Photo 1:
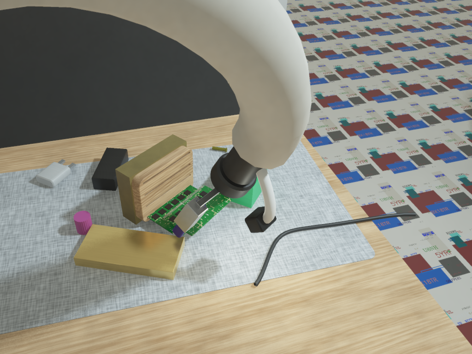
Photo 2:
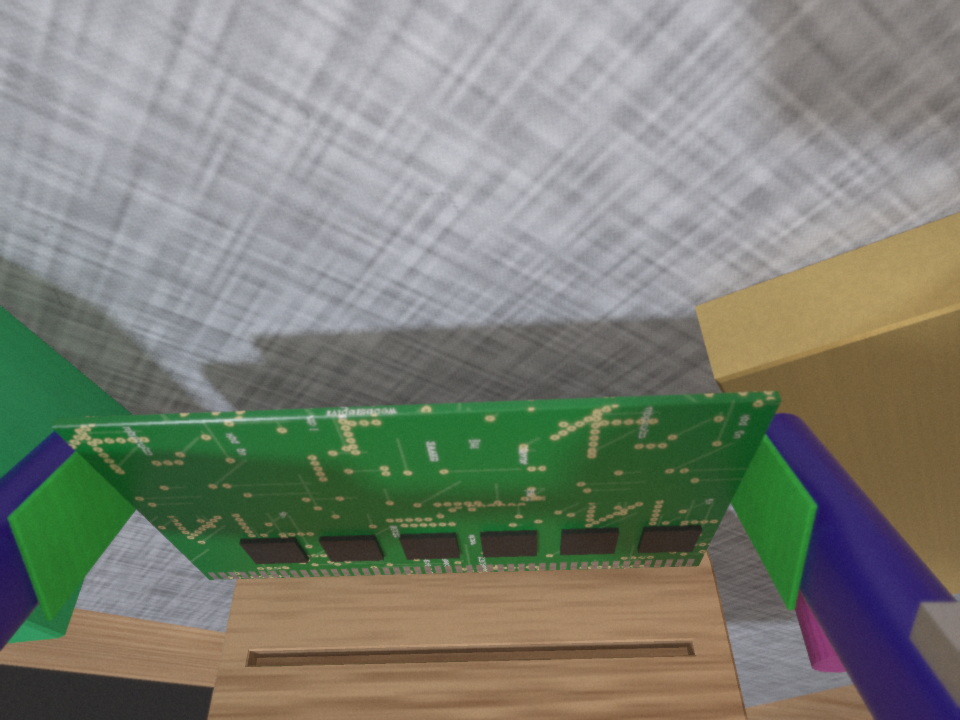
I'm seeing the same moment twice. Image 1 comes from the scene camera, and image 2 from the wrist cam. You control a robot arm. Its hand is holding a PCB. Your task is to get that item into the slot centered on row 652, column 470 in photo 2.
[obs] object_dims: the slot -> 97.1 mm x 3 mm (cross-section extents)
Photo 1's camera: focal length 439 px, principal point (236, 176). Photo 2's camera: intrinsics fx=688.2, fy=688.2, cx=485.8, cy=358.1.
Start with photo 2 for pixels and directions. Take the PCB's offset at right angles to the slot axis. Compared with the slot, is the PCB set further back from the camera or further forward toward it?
Further back
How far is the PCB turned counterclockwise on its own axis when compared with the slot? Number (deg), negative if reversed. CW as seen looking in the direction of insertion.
-0.6
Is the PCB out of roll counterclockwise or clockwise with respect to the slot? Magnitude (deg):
Clockwise, 0.6 deg
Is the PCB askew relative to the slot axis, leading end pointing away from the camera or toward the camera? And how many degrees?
Toward, 0.4 deg
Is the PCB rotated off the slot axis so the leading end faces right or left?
Right
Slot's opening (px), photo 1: (169, 190)
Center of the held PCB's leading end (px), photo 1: (183, 200)
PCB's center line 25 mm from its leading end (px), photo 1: (196, 207)
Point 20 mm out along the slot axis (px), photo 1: (179, 195)
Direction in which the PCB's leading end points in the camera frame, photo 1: [-0.82, -0.40, 0.42]
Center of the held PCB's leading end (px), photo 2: (450, 569)
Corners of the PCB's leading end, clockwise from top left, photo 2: (223, 571), (684, 558), (685, 566), (221, 579)
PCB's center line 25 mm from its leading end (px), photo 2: (436, 514)
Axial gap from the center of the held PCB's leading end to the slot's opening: 25.9 mm
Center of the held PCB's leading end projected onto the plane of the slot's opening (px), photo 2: (457, 612)
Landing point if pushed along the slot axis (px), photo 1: (171, 193)
